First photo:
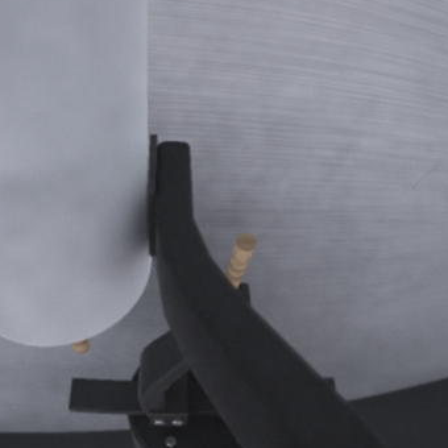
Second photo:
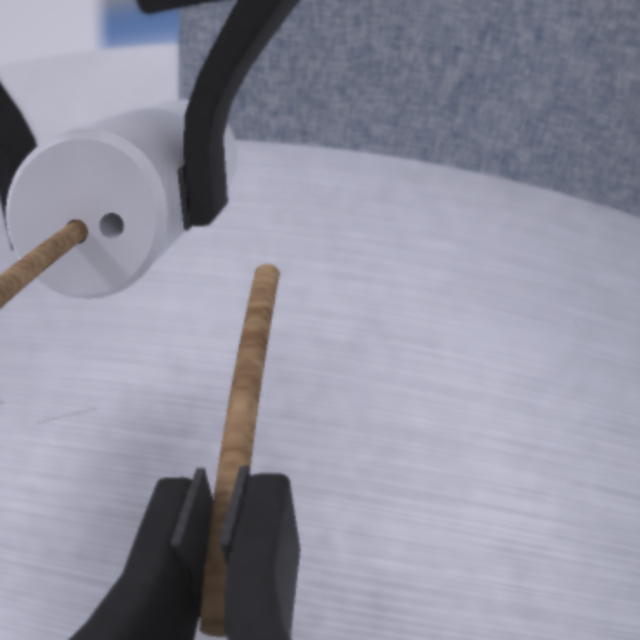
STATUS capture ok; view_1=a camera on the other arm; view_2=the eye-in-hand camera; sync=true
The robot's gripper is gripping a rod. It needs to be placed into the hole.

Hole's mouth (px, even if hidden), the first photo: [93, 256]
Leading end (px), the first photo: [246, 242]
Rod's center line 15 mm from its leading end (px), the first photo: [237, 264]
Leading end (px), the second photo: [267, 273]
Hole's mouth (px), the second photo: [111, 225]
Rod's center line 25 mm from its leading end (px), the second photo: [249, 370]
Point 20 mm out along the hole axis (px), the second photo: [68, 259]
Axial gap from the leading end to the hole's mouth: 8 mm
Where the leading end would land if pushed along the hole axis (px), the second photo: [274, 260]
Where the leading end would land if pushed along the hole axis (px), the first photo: [250, 218]

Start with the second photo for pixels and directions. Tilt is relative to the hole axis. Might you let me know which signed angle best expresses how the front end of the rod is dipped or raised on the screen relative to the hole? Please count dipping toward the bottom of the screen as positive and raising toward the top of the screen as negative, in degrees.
-18°

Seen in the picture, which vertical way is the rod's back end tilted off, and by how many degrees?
Down, 18°

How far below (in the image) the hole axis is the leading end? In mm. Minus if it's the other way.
+13

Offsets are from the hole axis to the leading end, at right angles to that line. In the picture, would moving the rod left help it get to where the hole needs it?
Yes

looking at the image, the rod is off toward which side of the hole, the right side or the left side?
the right side

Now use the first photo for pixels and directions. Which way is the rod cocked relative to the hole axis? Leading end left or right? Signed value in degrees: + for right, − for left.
0
